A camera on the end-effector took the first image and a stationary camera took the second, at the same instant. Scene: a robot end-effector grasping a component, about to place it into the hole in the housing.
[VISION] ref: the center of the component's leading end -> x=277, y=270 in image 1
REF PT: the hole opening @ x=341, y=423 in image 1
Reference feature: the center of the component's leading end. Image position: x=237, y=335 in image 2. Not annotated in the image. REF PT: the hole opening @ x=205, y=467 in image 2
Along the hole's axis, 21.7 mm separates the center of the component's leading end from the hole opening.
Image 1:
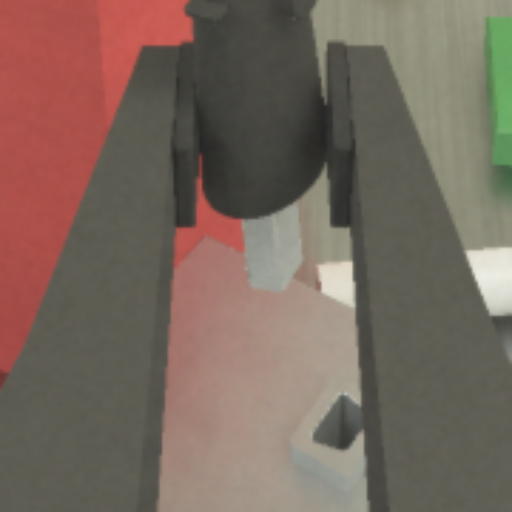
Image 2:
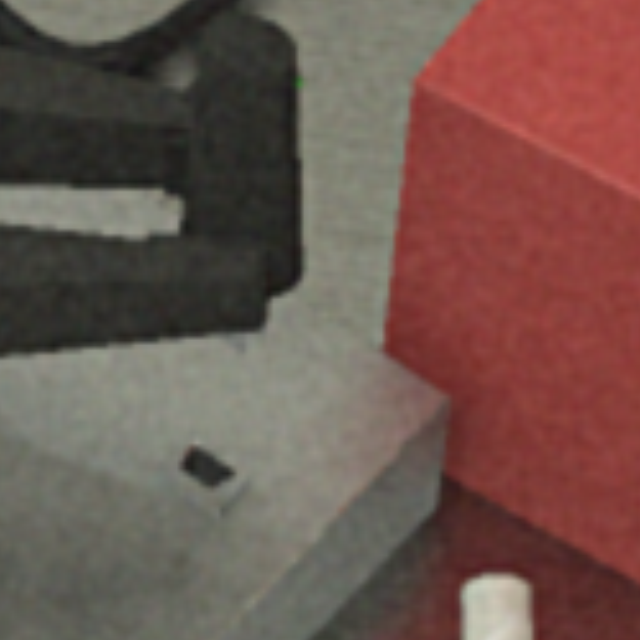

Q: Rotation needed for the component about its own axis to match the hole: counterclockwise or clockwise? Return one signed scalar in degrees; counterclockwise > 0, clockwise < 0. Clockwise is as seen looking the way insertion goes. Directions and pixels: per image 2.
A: -4

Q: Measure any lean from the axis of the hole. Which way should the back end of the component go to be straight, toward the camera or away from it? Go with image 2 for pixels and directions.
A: Toward the camera, by 4°.

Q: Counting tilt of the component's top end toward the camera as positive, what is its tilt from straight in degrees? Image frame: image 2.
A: -4°

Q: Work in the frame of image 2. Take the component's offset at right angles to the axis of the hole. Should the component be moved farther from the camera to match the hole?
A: No

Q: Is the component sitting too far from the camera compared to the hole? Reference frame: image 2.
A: Yes

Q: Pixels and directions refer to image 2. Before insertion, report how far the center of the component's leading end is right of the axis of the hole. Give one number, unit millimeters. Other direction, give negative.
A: 3.4

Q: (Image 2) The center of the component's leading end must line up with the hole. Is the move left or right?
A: Left
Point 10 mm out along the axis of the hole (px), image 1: x=342, y=363
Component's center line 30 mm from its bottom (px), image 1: x=256, y=64
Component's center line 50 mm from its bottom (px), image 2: x=248, y=80
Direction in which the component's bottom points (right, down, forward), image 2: [0.04, 0.56, 0.82]
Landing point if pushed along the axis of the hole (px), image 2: x=232, y=425
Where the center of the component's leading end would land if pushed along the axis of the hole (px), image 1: x=279, y=402
